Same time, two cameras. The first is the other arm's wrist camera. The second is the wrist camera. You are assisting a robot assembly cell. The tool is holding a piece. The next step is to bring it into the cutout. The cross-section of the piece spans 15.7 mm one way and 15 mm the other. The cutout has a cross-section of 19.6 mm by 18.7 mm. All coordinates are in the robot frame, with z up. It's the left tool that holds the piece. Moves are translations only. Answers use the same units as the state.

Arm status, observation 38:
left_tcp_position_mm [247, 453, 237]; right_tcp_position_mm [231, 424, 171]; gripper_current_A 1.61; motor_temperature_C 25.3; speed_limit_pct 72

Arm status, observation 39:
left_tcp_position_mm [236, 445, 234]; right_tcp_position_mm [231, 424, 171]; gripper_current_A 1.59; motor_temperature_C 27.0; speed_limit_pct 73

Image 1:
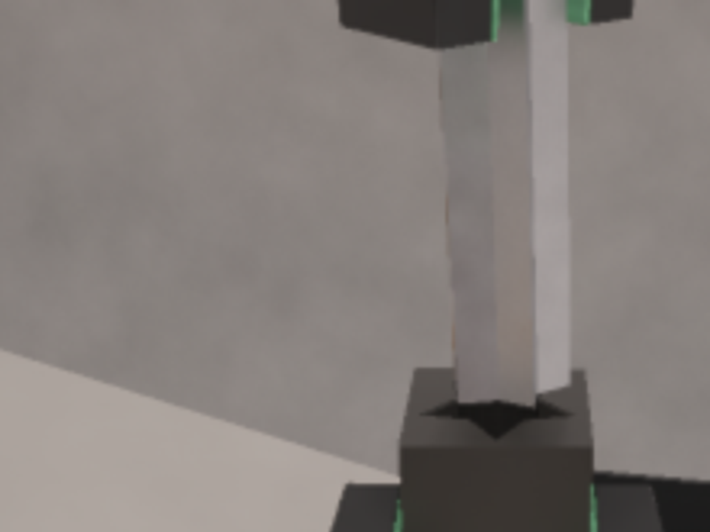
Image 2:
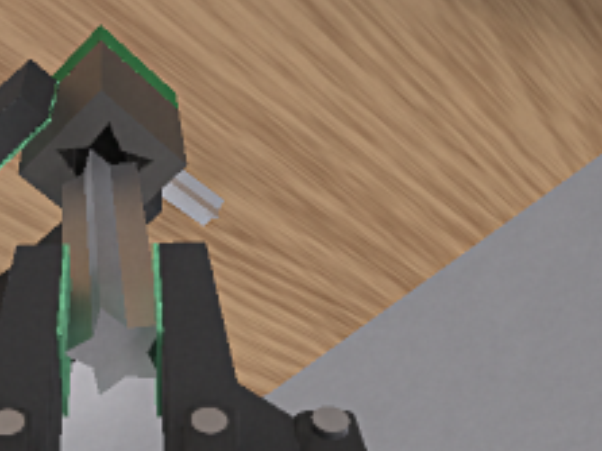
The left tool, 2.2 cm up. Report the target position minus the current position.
[0, 0, 22]
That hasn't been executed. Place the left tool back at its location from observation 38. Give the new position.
[247, 453, 237]
